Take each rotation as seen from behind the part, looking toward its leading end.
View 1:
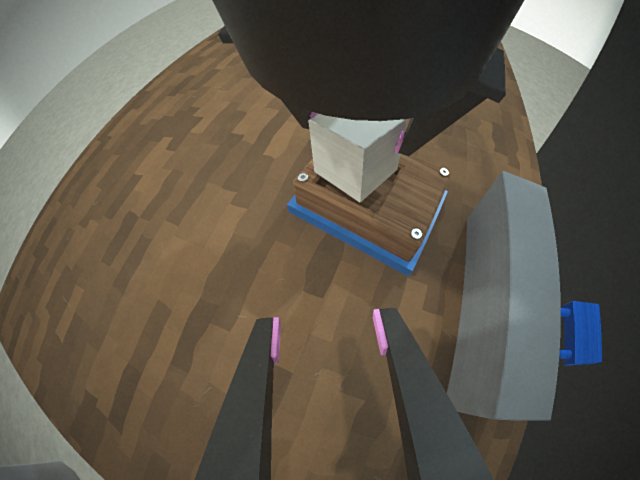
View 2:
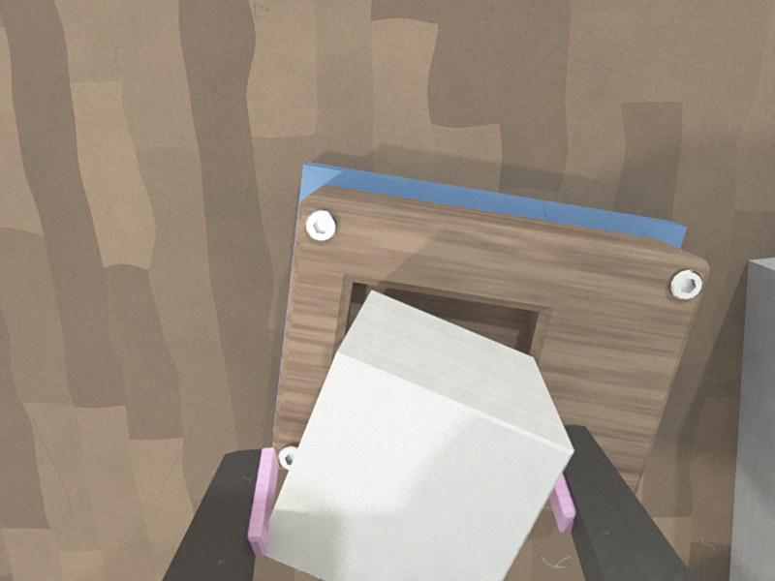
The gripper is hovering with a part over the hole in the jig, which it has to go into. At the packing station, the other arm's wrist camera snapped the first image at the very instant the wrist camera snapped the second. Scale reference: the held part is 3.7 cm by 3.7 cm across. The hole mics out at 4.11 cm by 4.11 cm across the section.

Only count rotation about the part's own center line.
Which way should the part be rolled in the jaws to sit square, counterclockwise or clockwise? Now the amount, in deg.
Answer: counterclockwise, 27°
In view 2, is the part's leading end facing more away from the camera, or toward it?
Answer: away
